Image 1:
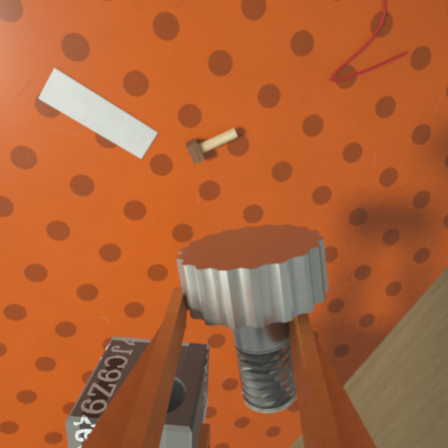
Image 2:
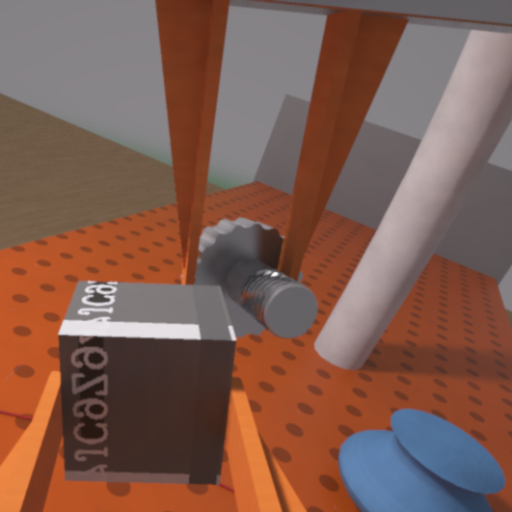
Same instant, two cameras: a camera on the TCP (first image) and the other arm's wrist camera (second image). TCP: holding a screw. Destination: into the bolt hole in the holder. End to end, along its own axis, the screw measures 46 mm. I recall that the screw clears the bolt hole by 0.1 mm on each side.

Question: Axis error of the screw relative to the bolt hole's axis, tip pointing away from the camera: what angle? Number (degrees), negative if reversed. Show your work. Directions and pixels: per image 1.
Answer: If it were straight, the screw would be seen about 46° from end-on
It's seen about 54° from end-on
Its rear end leans 54 - 46 = 8° further from the camera, so its tip points nearer to the camera
So: -8
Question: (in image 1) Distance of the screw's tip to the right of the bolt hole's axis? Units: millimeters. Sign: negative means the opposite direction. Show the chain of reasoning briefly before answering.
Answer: Tip at [269, 395], bolt hole at [158, 393]
Gap along the axis ≈ 5.1 mm
Pushed straight in, it lands at [268, 409]
Its miss has a component of 110.2 px to the right
Scale that way ≈ 3.39 px/mm
Offset = 110.2 / 3.39 = 32.5 mm
So: 32.5
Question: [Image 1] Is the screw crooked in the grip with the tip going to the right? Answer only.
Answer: Yes
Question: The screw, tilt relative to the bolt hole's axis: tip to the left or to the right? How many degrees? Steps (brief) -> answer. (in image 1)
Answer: Tip at [269, 395]
30 mm back along its center line: [256, 299]
If it were straight, that would be at [279, 306]
The difference has a component of 20.8 px to the left
At about 3.74 px/mm, that's 20.8 / 3.74 = 5.6 mm
Its rear end leans asin(5.6 / 30) = 11° that way, so its tip points to the right
So: Right, 11 degrees
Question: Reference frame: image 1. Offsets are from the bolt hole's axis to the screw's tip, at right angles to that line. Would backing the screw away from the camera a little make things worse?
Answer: No
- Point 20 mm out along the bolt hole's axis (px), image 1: [157, 338]
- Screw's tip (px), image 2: [292, 312]
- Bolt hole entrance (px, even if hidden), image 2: [169, 324]
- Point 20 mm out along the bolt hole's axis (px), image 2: [168, 293]
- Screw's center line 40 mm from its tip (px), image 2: [239, 276]
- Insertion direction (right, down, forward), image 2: [0.01, 0.40, -0.91]
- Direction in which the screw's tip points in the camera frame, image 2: [0.21, 0.28, -0.94]
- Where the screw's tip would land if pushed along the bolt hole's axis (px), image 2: [297, 321]
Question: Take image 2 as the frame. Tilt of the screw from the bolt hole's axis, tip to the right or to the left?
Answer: Right
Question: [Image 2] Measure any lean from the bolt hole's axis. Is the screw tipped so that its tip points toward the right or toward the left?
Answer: Its tip points toward the right.
